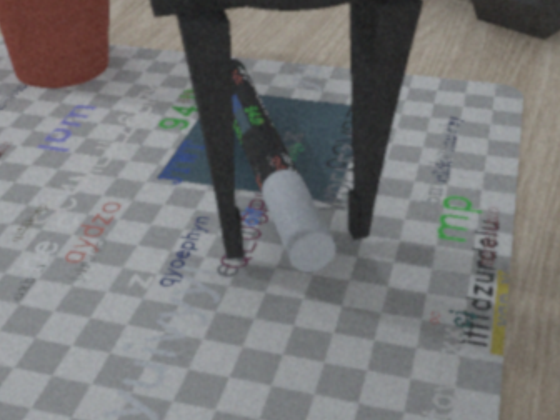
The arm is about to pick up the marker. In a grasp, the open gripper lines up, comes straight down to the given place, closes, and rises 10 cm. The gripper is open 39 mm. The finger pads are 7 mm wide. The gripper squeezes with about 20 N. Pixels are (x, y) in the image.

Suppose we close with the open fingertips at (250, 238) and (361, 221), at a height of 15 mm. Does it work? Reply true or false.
false
